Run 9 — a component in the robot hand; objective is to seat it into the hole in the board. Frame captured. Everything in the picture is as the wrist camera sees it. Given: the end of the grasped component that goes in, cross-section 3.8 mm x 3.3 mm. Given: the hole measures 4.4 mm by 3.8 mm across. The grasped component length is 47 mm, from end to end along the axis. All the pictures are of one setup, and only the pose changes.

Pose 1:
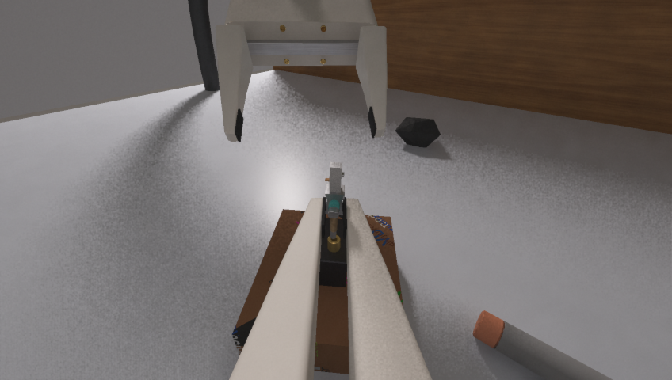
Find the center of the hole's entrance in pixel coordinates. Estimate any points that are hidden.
(334, 238)

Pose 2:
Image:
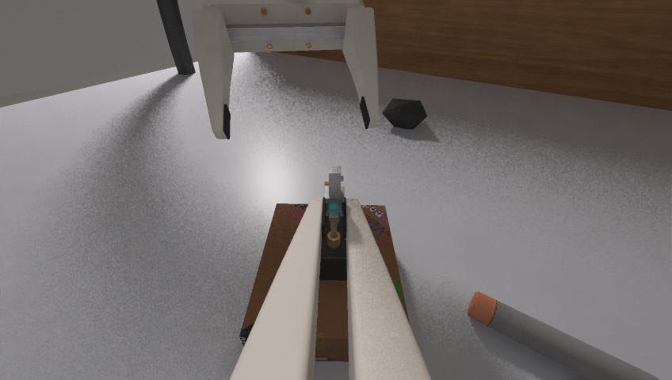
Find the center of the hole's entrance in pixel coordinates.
(333, 234)

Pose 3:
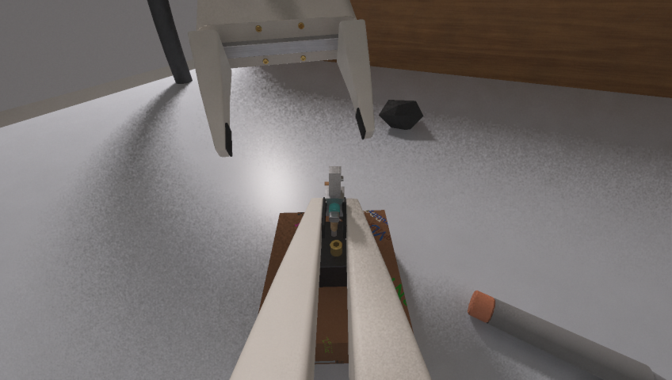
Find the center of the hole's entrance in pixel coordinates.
(336, 244)

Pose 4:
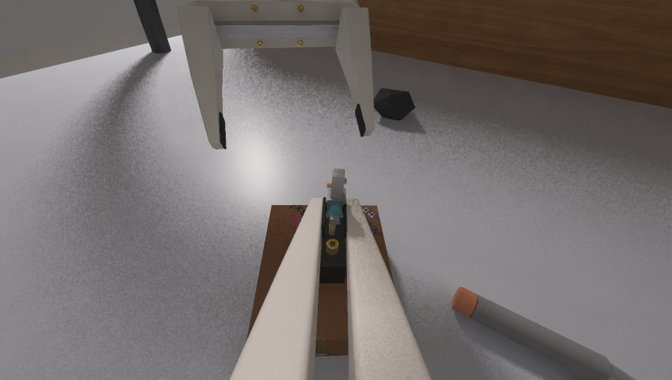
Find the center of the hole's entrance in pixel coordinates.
(332, 243)
